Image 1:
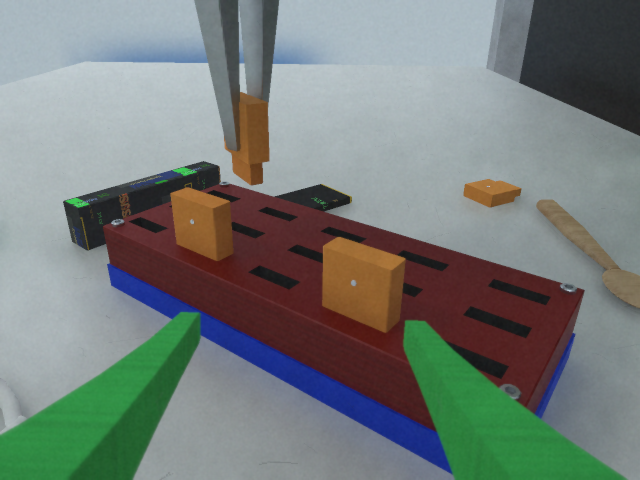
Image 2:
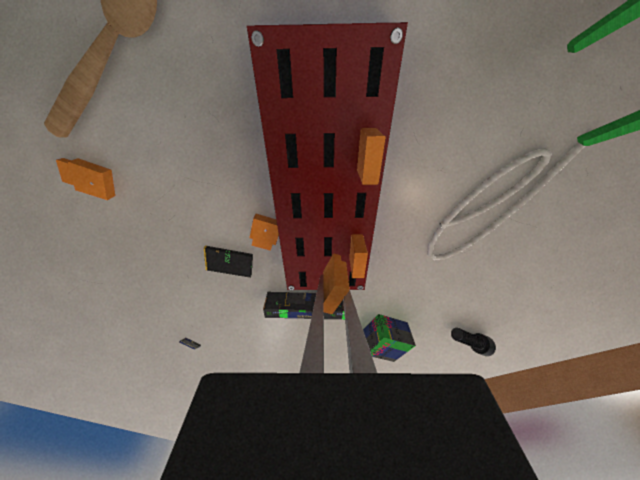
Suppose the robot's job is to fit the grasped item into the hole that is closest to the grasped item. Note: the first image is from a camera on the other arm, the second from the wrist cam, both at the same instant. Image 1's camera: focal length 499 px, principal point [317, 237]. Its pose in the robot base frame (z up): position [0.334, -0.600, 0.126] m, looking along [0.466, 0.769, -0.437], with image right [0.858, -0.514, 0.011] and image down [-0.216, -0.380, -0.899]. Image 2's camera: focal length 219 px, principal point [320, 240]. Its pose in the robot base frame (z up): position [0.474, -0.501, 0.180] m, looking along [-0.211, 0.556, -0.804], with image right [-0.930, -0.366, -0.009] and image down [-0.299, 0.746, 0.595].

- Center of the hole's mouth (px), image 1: [243, 229]
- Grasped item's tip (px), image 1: [247, 178]
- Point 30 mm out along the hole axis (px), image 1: [240, 173]
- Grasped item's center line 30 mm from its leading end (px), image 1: [244, 114]
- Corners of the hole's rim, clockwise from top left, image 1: [222, 226], [233, 221], [265, 233], [255, 238]
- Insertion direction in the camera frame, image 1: [-0.01, 0.90, 0.44]
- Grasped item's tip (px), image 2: [331, 263]
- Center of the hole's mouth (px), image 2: [328, 247]
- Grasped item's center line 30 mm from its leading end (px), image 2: [333, 292]
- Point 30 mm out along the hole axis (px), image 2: [328, 269]
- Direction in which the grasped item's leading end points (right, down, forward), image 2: [0.01, -0.60, 0.80]
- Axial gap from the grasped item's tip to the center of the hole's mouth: 29.9 mm
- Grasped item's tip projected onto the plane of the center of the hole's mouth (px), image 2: [330, 241]
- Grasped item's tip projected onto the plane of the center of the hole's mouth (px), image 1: [250, 235]
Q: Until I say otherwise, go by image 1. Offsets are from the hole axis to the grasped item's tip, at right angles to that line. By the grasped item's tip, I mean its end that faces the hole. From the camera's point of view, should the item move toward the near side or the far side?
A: Toward the far side.
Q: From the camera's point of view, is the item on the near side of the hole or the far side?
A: The near side.
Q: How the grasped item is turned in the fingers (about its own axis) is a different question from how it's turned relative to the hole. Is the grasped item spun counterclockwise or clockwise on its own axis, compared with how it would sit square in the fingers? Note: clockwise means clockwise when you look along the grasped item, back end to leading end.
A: Clockwise
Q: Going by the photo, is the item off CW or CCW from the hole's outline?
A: It's off 22.4° CW.
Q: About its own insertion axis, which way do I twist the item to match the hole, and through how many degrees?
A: Counterclockwise, through 22.4 degrees.
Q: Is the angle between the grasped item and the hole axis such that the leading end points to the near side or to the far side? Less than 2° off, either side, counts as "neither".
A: neither
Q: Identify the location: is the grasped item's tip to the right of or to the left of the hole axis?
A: Right
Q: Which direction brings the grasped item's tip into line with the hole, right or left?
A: Left
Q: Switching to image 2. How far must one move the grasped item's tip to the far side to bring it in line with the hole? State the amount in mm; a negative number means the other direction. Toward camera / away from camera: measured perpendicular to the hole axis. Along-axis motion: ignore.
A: 6.9
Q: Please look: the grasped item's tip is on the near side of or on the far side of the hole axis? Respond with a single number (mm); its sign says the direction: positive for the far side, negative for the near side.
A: -6.9
